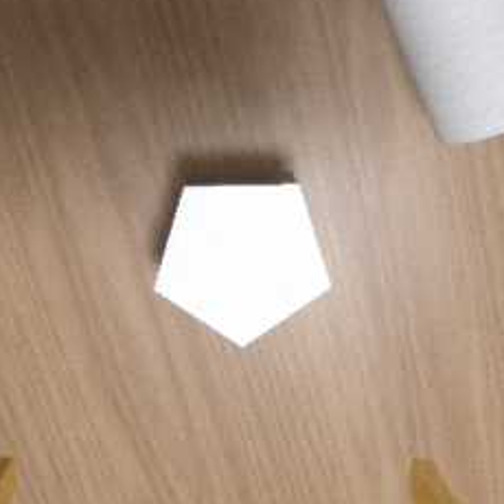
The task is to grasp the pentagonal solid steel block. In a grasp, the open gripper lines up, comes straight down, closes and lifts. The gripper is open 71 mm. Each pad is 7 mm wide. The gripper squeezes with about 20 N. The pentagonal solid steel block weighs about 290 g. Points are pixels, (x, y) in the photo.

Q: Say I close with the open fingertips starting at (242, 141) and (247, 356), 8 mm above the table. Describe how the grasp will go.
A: It's held firmly, and lifts cleanly.
